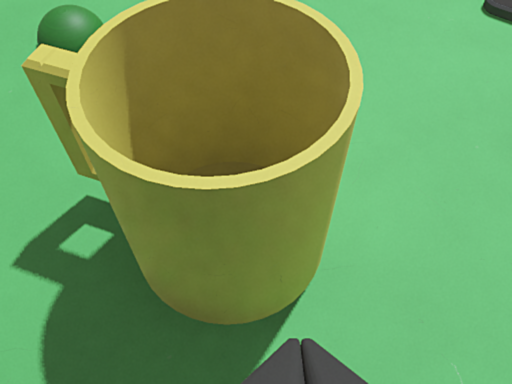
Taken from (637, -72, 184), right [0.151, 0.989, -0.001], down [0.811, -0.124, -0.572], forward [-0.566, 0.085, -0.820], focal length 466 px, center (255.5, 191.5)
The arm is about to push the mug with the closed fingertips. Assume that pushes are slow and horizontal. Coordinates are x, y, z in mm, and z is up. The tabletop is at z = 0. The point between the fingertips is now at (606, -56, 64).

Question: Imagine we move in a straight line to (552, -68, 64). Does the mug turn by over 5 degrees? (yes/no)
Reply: no

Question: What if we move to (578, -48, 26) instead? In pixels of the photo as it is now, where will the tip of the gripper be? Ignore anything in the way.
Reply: (296, 305)

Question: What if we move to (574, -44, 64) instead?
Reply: (319, 240)

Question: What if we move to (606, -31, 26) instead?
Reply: (367, 377)

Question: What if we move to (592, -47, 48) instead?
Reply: (315, 321)
